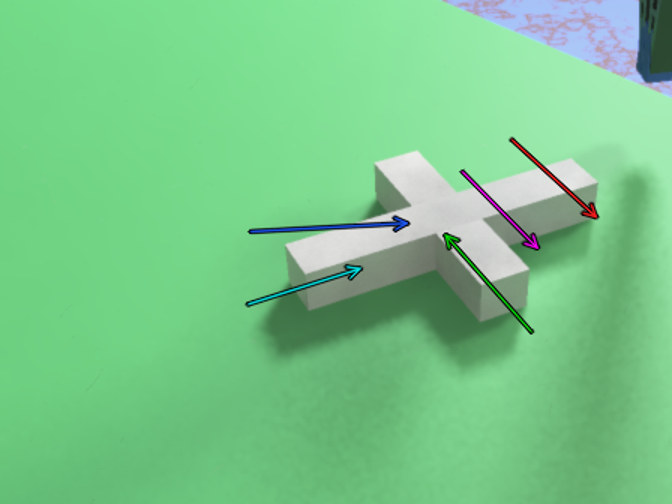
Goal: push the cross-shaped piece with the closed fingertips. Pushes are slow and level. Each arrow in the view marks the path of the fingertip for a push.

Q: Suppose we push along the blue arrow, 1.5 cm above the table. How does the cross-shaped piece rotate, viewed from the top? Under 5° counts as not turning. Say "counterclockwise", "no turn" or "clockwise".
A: counterclockwise
